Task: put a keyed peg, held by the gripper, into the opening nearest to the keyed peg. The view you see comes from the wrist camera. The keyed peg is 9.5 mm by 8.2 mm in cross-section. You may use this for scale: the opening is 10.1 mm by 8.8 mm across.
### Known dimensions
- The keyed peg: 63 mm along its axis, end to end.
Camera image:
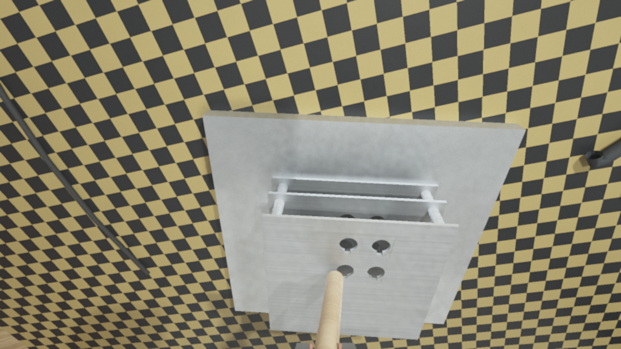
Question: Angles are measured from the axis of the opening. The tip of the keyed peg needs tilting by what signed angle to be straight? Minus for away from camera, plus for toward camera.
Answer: +22°

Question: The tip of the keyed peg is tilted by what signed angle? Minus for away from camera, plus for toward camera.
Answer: -22°

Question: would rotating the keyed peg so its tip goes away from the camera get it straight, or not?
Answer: no

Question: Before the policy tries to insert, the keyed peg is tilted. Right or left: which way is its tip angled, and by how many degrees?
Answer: Right, 3 degrees

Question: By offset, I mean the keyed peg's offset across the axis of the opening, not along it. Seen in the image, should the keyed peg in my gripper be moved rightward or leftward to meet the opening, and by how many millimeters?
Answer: Rightward, 5.2 mm
